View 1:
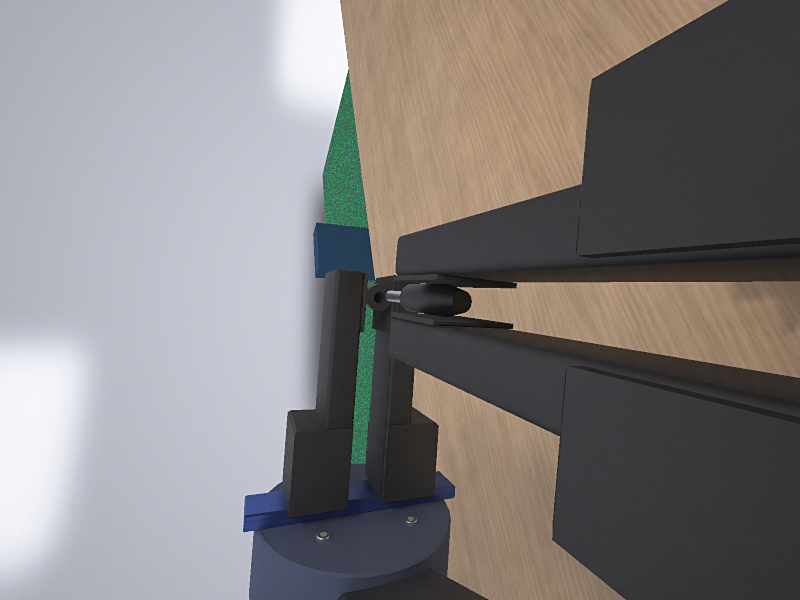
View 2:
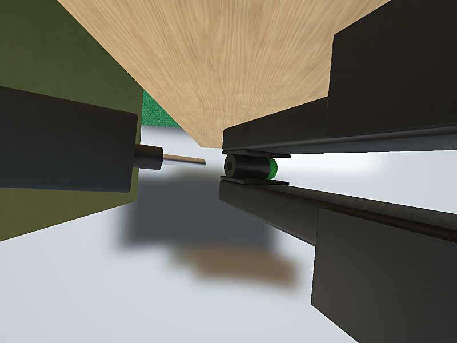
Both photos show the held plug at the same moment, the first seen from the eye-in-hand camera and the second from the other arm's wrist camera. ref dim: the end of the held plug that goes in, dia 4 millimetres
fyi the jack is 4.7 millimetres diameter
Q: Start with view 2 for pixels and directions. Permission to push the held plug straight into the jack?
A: No. Tilt the held plug's rear end 2 deg toward the bottom of the picture, pivoting on its leading end. Move the held plug 1.3 mm to the near side. Then slide it straight in.
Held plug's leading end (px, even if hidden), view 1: (390, 296)
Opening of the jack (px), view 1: (379, 297)
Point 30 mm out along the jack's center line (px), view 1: (410, 303)
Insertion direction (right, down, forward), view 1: [-0.38, -0.06, 0.92]
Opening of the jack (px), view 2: (229, 165)
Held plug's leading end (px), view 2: (204, 163)
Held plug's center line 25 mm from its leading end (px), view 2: (140, 156)
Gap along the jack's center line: 11.6 mm
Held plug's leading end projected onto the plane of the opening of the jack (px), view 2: (228, 165)
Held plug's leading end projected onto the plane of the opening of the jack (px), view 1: (379, 294)

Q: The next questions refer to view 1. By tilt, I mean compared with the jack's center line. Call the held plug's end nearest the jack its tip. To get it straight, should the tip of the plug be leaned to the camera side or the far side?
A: Lean it 2° to the far side.

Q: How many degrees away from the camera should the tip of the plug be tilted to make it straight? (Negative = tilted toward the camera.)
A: 2°
